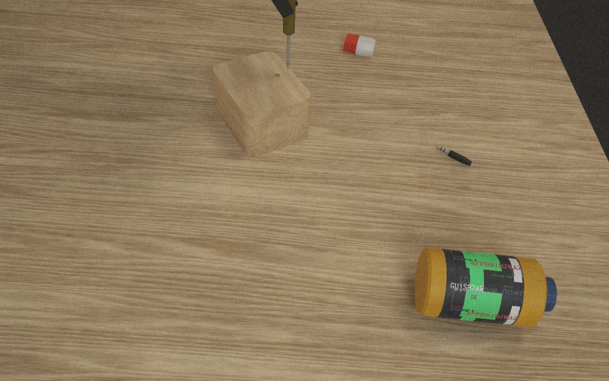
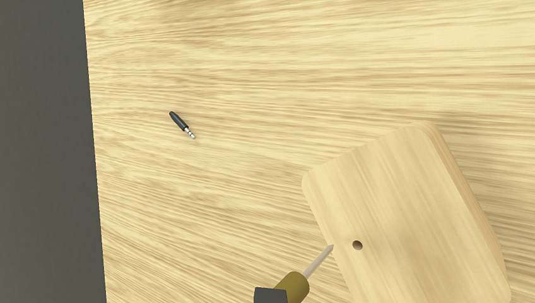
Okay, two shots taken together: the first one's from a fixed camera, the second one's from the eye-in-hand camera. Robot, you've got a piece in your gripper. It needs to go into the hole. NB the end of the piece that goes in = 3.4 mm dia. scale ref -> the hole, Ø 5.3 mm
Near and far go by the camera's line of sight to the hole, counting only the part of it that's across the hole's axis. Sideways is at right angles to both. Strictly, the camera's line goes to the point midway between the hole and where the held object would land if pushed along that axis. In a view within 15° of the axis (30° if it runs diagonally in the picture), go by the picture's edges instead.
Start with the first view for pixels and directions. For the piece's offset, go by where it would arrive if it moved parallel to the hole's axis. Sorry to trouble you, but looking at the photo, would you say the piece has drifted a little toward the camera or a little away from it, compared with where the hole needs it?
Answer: toward
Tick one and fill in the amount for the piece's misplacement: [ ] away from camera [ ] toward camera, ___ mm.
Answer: Toward camera, 1.6 mm
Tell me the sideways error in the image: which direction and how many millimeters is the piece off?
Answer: Right, 9.9 mm
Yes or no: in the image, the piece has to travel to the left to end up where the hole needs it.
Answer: Yes
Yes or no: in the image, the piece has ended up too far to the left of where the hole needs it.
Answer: No
